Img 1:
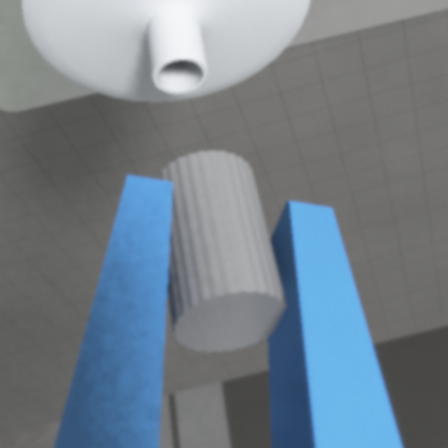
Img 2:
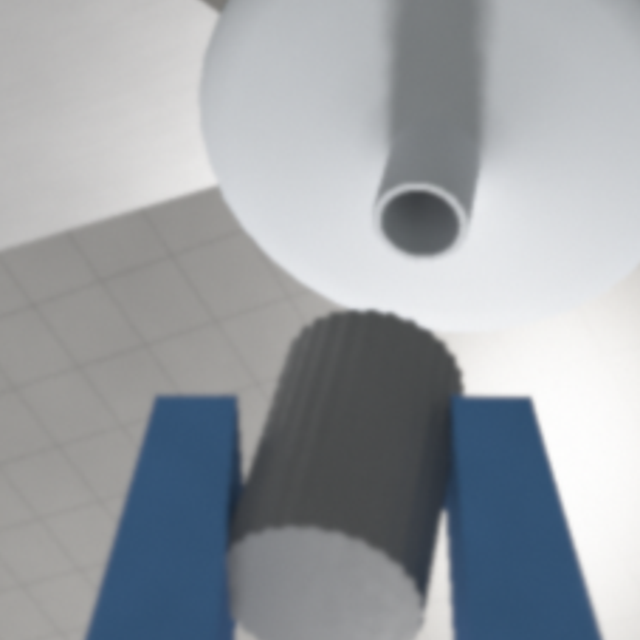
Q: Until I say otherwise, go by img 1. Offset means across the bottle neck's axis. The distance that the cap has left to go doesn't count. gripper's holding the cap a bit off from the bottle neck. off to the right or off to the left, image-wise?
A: to the right

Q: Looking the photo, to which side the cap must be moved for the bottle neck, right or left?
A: Left

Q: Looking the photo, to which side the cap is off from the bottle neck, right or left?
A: Right

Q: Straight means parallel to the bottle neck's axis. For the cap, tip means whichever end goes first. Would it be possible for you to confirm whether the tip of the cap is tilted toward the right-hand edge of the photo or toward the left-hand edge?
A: It is tilted toward the left-hand edge.

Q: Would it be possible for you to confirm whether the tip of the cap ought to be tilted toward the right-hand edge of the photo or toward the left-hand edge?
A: It ought to be tilted toward the right-hand edge.

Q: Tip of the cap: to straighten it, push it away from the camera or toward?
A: Toward

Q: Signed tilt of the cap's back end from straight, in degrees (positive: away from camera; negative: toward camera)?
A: -3°

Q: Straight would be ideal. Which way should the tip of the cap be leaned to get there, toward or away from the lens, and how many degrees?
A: Toward the lens, 3°
